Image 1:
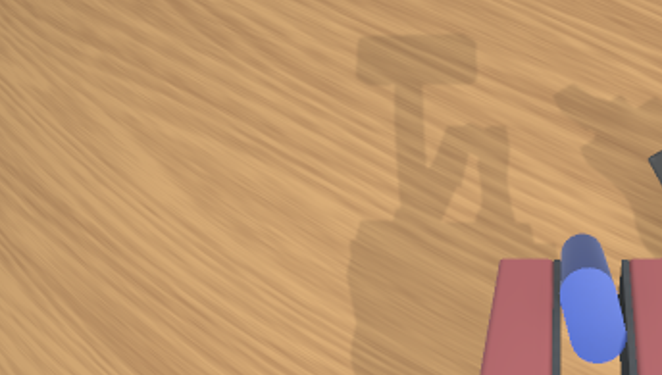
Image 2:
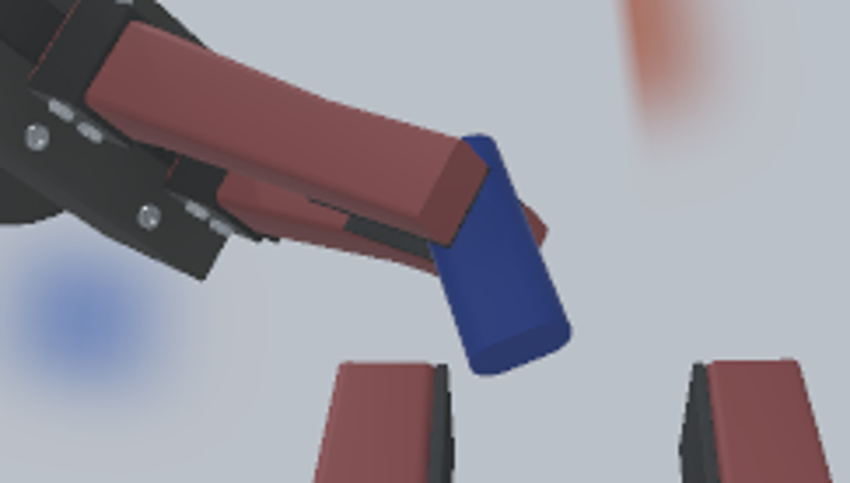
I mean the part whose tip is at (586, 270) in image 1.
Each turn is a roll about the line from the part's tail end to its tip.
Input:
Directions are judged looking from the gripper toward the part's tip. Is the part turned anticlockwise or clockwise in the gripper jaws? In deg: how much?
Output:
anticlockwise, 14 degrees
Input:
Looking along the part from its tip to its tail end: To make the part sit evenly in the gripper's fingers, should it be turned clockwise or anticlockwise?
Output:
anticlockwise
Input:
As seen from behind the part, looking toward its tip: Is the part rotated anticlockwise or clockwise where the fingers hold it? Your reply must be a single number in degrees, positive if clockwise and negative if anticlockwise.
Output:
-14
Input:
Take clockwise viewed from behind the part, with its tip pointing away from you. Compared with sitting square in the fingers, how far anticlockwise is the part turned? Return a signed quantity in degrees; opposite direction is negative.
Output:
14
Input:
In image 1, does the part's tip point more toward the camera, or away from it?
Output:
away
